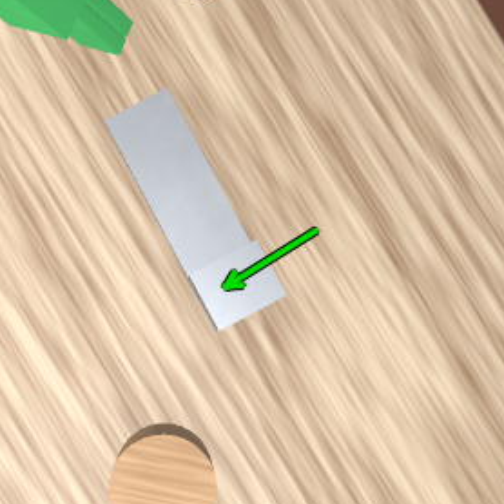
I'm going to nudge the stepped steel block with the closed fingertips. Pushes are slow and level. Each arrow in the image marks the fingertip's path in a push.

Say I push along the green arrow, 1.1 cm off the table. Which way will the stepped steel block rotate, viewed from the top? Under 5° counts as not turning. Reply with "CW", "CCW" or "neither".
CW
